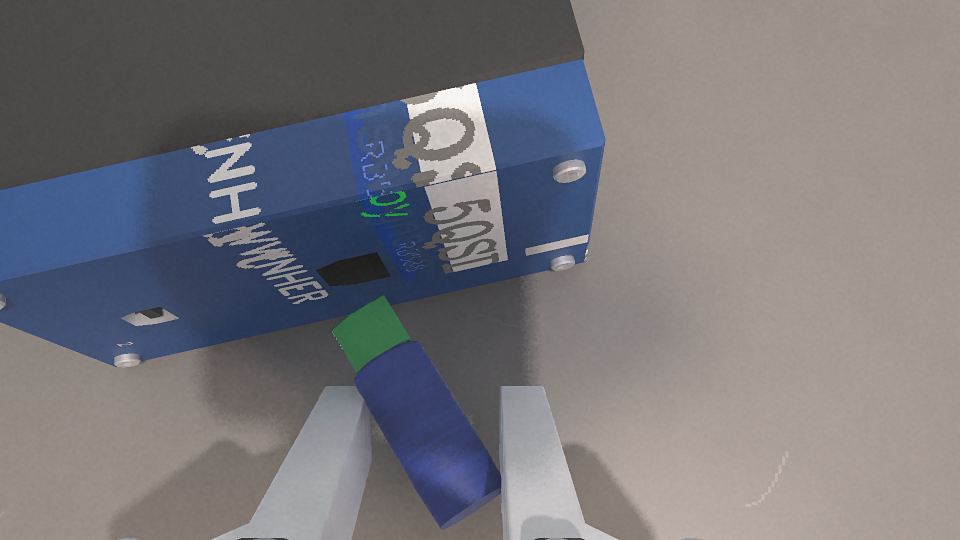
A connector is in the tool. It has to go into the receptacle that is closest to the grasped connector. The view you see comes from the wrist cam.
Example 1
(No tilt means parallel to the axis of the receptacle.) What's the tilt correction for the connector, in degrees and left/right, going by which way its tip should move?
20° right
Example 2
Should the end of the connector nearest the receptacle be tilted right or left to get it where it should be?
right
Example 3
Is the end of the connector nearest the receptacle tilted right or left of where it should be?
left
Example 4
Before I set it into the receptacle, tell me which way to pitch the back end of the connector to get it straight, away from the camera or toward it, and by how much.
Away from the camera by 4°
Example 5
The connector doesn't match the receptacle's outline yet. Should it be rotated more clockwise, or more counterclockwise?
It should be rotated more counterclockwise.
